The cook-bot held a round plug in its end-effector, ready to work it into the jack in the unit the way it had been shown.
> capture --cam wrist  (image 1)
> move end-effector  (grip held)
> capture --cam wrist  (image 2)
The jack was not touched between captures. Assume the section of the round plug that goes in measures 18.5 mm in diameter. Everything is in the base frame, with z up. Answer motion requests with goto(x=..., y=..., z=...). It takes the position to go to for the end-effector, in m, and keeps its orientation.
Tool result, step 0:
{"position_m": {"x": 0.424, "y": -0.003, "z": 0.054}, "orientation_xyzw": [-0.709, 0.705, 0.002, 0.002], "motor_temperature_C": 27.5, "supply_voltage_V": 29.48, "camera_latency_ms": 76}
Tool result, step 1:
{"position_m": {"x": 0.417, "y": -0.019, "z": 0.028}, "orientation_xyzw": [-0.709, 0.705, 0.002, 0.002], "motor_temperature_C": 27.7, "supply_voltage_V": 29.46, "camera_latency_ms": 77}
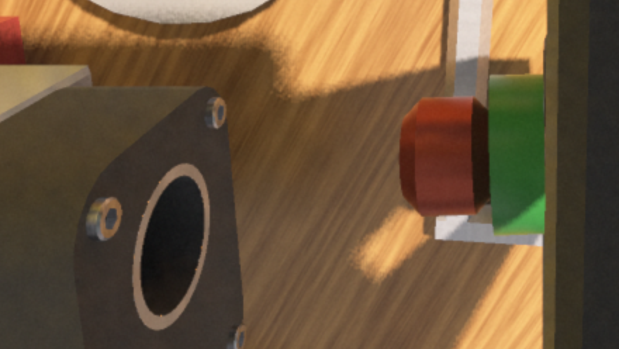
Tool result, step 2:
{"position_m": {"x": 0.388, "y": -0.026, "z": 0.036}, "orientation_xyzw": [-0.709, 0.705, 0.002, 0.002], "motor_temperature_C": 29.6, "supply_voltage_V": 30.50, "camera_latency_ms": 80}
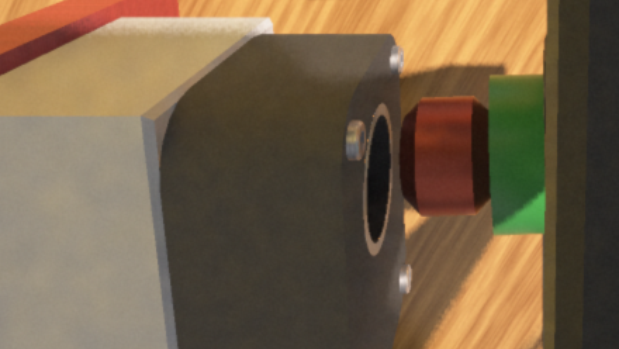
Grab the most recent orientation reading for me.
[-0.709, 0.705, 0.002, 0.002]
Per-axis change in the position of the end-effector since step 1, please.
{"x": -0.029, "y": -0.007, "z": 0.008}
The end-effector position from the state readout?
{"x": 0.388, "y": -0.026, "z": 0.036}
